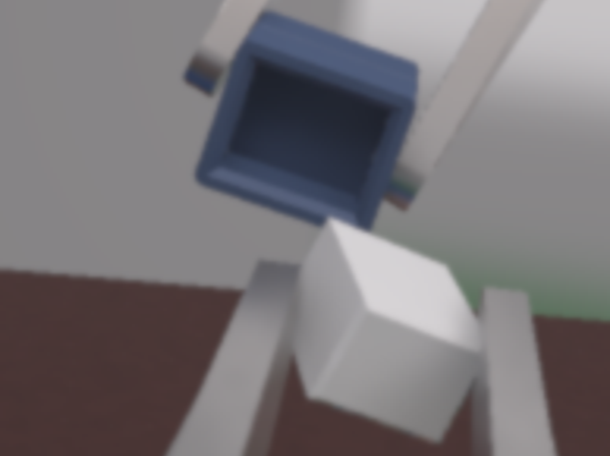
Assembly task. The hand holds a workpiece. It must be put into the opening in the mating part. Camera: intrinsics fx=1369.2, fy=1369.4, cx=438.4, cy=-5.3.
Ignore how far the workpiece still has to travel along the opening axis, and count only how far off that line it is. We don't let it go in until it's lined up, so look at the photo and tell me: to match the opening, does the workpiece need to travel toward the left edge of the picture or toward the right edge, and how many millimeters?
Toward the left edge, 11.5 mm
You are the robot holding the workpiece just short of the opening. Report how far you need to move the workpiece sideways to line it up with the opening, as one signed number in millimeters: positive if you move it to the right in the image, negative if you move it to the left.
-11.5 mm
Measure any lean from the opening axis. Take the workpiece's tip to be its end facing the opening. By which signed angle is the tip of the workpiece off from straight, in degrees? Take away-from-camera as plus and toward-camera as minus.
-2°
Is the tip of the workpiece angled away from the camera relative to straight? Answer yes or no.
no
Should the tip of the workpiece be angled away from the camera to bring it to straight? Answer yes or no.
yes
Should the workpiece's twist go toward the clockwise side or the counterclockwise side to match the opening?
counterclockwise
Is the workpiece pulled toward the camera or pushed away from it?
pushed
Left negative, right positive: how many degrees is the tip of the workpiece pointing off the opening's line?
-16°
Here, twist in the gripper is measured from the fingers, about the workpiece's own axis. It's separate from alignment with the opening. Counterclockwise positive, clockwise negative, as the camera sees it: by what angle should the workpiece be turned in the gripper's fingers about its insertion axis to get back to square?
23°
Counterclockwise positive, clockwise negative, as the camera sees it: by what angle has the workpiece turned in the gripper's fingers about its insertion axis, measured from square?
-23°
